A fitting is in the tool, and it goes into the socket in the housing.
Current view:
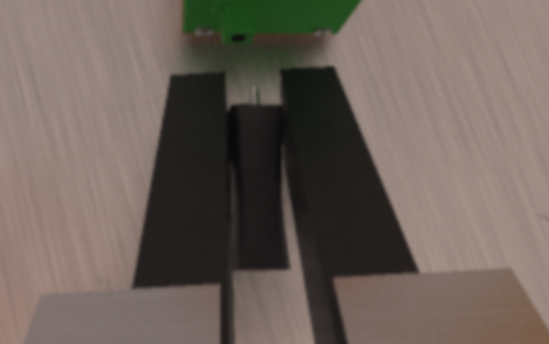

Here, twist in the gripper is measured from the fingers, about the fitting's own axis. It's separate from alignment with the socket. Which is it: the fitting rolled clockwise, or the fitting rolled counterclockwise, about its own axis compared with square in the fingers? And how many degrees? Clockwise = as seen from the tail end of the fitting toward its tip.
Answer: Hard to tell from this view: probably between 34° clockwise and 1° clockwise. A closer look or another angle would help.

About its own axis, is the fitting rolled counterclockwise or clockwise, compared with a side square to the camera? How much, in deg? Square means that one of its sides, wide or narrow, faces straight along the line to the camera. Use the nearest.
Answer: Can't tell exactly from this view: probably between 16° clockwise and 17° counterclockwise. A closer look or another angle would help.

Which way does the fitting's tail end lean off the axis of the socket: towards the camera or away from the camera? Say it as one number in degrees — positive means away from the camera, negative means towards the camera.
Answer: -2

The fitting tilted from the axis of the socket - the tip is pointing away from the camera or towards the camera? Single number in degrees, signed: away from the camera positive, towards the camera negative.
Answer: 2
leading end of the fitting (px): (254, 87)
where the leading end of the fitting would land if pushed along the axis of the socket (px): (253, 38)
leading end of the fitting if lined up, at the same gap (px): (239, 87)

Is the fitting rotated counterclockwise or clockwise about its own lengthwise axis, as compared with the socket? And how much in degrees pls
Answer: Can't tell exactly from this view: somewhere between 7° clockwise and 26° counterclockwise. A closer look or another angle would help.
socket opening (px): (238, 38)
